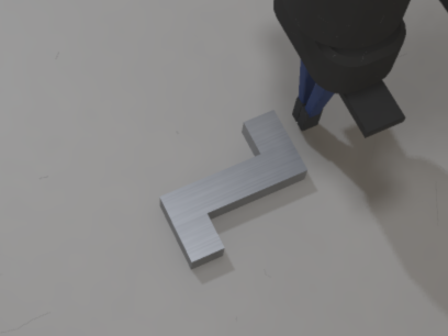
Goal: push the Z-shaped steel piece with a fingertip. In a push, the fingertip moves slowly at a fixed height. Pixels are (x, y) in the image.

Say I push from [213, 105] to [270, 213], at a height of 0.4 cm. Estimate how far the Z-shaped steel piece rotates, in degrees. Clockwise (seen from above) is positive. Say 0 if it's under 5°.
38
